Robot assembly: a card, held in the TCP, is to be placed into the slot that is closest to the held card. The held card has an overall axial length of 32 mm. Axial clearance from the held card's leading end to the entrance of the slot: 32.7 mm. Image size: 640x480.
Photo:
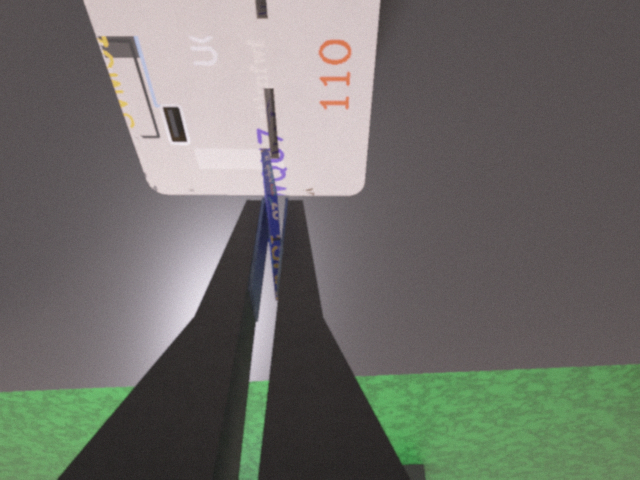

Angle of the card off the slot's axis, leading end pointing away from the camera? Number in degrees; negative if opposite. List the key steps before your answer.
Leading end at [268, 193]
30 mm back along its center line: [275, 246]
If it were straight, that would be at [254, 282]
The difference has a component of 31.7 px closer to the camera
At about 3.16 px/mm, that's 31.7 / 3.16 = 10.0 mm
Its back end leans asin(10.0 / 30) = 19° that way, so its leading end points farther from the camera
Final answer: +19
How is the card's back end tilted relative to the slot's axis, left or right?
right
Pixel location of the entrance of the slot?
[272, 125]
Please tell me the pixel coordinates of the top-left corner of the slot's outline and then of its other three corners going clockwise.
[263, 88], [273, 88], [279, 158], [270, 158]
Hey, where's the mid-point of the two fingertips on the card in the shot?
[277, 215]
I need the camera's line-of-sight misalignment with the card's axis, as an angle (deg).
21
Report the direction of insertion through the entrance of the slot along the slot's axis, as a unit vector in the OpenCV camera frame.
[0.02, -0.71, 0.70]
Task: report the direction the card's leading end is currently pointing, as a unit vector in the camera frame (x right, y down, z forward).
[-0.15, -0.45, 0.88]
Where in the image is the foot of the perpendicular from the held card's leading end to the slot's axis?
[260, 191]
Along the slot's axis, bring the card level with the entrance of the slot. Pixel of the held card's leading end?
[278, 126]
